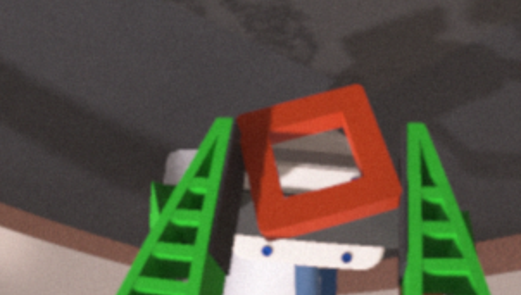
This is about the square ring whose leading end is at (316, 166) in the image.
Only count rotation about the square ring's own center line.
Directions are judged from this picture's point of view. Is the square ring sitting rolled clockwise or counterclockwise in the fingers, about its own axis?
counterclockwise
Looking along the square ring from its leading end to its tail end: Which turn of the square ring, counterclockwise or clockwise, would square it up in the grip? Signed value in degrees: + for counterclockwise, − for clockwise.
18.9
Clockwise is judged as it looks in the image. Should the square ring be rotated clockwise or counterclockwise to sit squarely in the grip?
clockwise
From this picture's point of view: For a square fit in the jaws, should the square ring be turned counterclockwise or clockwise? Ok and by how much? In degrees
18.9° clockwise
